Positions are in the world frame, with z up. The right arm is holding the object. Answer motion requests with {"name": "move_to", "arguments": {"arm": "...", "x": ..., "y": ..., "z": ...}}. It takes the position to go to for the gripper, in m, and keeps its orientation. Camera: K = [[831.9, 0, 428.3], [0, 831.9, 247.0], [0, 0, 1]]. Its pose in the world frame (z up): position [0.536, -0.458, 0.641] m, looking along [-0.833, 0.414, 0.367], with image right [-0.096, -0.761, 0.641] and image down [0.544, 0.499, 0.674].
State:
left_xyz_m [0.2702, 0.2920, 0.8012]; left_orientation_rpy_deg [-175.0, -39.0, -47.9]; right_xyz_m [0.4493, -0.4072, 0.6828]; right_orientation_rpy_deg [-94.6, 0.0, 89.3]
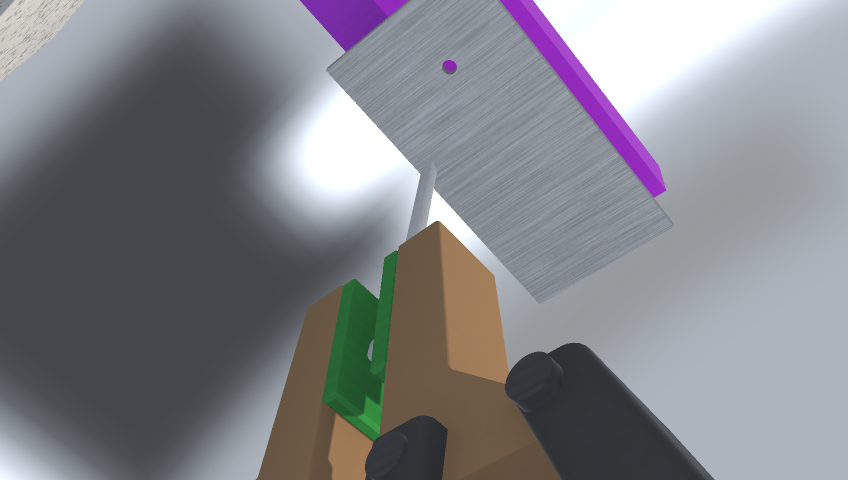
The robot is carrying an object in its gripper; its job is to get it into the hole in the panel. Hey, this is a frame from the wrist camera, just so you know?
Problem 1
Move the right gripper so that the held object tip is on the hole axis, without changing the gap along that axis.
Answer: {"name": "move_to", "arguments": {"arm": "right", "x": 0.4493, "y": -0.4070, "z": 0.6827}}
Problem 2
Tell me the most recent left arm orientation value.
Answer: [-175.0, -39.0, -47.9]
